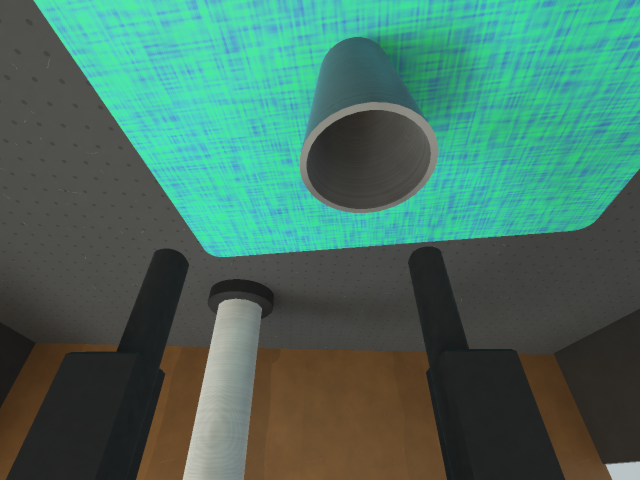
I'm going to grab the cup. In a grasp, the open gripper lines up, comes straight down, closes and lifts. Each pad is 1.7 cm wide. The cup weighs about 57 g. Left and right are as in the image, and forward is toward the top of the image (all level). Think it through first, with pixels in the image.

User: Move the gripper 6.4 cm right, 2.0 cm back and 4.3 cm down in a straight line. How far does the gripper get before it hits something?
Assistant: Path of the gripper's tip: [298, 257] to [416, 215]
Height above the table: 14.2 cm to 10.0 cm
Nothing is in the way.
Answer: All the way
